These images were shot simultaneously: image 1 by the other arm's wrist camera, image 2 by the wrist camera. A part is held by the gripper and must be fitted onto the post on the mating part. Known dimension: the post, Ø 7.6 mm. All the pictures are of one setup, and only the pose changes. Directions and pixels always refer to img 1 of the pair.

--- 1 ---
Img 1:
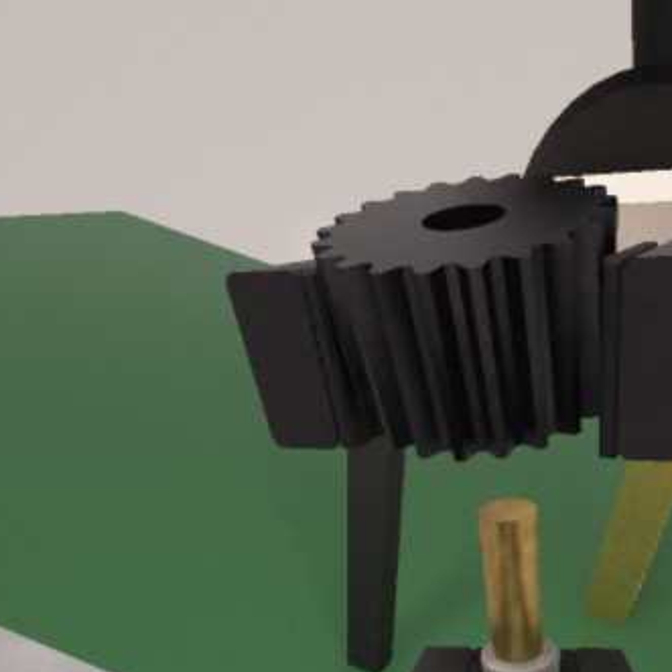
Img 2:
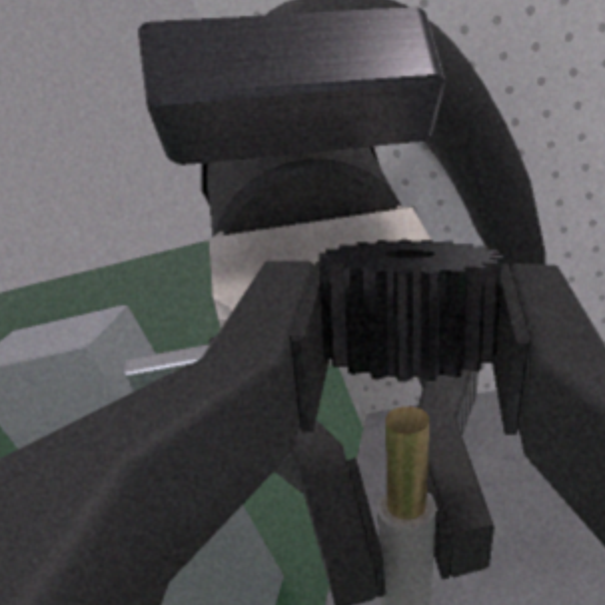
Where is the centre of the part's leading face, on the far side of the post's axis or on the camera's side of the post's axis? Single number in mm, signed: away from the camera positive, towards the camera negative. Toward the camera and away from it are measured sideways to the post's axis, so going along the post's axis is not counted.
-1.2
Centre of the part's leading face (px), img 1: [490, 393]
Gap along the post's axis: 13.4 mm

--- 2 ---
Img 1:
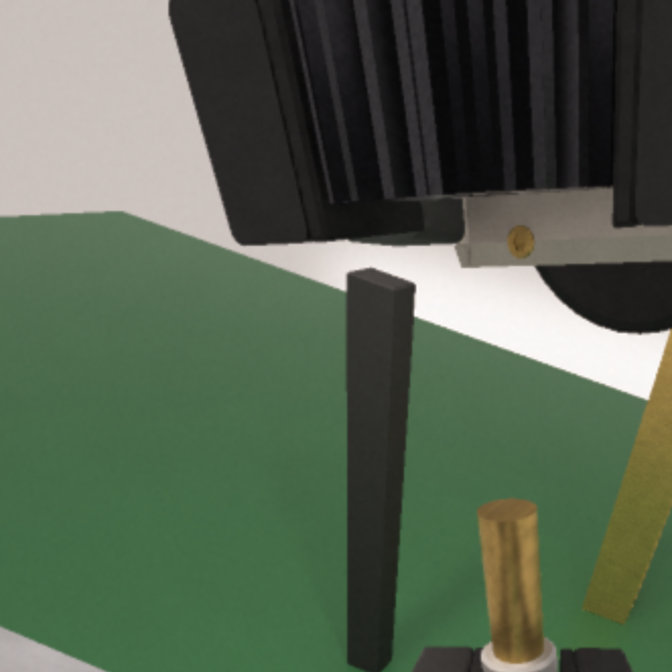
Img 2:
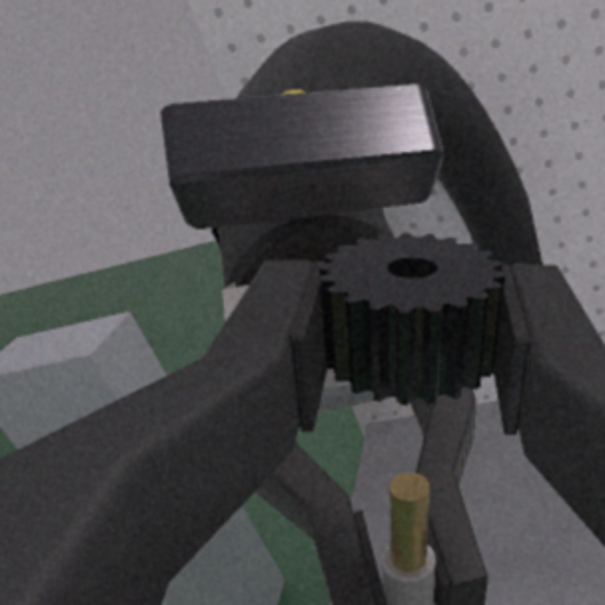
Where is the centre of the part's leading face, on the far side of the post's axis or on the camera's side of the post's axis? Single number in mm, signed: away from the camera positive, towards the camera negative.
0.0
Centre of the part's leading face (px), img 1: [481, 195]
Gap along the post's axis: 30.0 mm
